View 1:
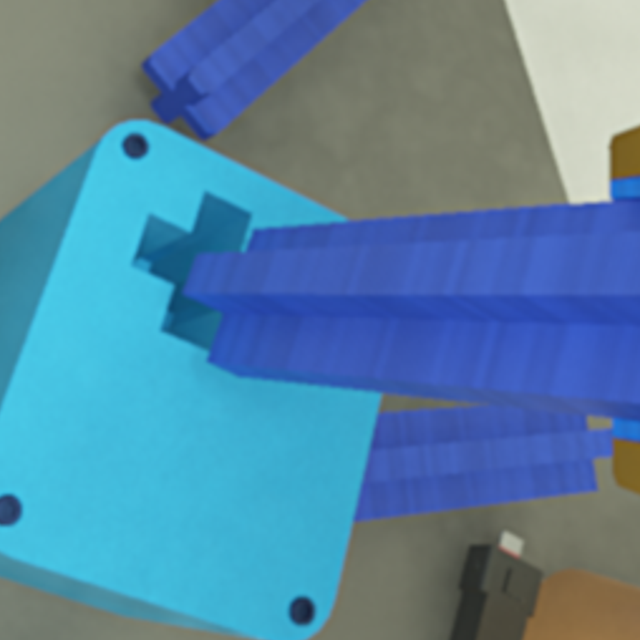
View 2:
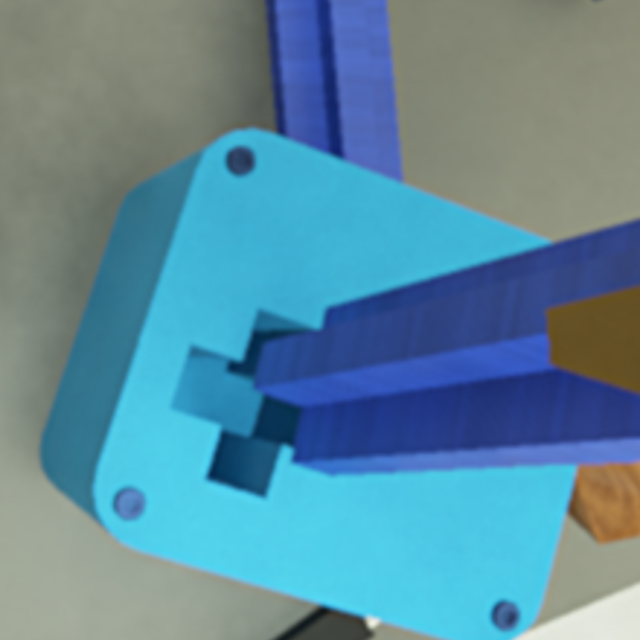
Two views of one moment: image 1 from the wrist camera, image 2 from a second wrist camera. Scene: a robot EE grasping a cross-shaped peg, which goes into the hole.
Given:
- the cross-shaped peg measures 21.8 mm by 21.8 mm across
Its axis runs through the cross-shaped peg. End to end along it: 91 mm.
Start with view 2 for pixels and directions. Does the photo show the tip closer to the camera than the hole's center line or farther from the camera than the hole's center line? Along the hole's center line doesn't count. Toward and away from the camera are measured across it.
Farther
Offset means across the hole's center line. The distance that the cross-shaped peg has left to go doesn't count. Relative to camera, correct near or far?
Near
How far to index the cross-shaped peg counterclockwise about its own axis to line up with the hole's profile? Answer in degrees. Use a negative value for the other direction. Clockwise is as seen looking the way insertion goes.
-0.5
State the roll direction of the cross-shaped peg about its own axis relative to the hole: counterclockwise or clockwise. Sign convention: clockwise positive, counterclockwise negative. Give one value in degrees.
-0.5
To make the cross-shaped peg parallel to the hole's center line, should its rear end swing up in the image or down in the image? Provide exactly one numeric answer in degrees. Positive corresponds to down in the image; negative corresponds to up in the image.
8.1
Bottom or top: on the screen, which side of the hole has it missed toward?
top
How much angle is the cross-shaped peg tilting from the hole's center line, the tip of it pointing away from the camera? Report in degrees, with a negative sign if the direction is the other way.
-8.4
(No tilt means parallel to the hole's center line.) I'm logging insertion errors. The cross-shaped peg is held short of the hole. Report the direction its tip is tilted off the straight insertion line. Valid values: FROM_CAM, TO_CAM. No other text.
TO_CAM
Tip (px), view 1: (241, 302)
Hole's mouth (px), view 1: (207, 269)
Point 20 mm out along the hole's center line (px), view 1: (268, 243)
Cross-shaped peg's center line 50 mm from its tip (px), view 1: (481, 305)
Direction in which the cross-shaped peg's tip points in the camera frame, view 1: [-0.58, 0.07, 0.81]
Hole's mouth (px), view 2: (262, 403)
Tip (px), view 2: (323, 391)
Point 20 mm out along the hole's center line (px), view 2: (308, 411)
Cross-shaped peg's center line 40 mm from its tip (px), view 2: (499, 361)
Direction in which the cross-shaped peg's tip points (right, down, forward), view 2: [-0.45, 0.21, 0.87]
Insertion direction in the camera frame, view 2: [-0.30, 0.10, 0.95]
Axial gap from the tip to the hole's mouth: 8 mm
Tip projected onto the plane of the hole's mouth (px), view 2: (305, 388)
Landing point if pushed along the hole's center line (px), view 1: (218, 310)
